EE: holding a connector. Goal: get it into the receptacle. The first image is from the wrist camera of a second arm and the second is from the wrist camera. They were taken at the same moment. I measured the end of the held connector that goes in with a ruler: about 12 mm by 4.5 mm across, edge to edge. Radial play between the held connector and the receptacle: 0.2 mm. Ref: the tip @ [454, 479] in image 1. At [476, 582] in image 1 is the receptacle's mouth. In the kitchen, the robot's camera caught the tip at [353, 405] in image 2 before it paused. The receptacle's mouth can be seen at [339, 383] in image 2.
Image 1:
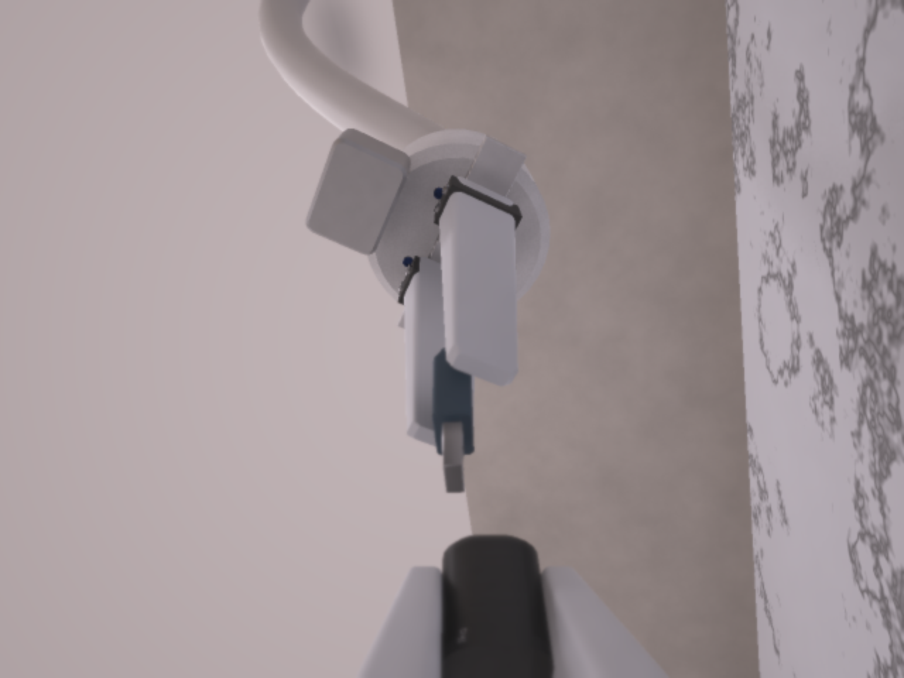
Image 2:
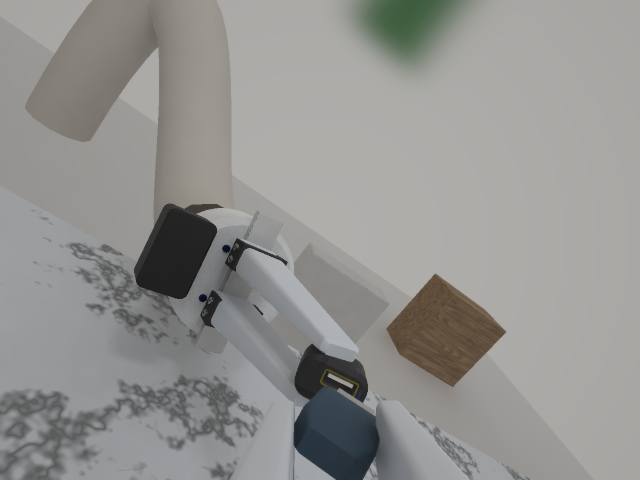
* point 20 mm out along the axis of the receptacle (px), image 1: [472, 498]
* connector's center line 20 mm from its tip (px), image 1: [453, 409]
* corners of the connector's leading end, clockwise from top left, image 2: [339, 387], [375, 410], [367, 424], [332, 401]
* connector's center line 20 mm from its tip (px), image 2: [340, 428]
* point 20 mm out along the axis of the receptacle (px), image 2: [339, 404]
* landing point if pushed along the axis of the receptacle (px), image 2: [350, 376]
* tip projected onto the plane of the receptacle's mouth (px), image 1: [454, 590]
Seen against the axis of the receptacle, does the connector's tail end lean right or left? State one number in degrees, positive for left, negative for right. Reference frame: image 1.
0
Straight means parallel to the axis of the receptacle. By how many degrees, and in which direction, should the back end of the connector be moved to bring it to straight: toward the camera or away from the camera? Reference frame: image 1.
13°, away from the camera
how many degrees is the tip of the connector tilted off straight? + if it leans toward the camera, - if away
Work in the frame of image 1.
-13°
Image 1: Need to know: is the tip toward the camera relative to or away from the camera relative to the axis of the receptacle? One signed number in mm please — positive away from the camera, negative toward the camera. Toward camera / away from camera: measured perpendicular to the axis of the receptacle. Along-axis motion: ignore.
2.3
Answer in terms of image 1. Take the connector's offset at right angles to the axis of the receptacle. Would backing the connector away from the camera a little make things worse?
Yes
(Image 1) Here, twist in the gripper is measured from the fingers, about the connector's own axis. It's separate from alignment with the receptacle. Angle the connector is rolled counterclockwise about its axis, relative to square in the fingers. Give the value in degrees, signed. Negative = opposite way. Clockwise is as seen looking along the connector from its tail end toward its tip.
-29
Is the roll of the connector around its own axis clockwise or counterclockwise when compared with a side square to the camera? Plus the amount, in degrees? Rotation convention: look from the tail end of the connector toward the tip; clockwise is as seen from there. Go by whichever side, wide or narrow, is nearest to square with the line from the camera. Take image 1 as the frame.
3° clockwise
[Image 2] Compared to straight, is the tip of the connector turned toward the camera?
No
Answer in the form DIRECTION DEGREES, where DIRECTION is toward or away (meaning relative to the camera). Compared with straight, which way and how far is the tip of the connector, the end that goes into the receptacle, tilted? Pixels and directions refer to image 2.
away 6
